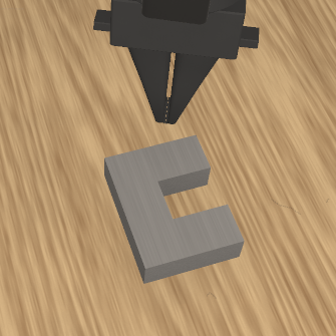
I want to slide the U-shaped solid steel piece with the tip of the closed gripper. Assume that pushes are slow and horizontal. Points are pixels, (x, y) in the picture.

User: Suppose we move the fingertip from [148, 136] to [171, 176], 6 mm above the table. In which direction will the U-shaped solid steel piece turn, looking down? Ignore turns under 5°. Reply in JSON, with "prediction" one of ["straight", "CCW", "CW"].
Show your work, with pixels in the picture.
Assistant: In the picture, it goes mostly down.
The center of mass is at [165, 207].
The push's line passes right of the center of mass.
Pushing down, right of the center of mass, turns it clockwise.
Answer: {"prediction": "CW"}
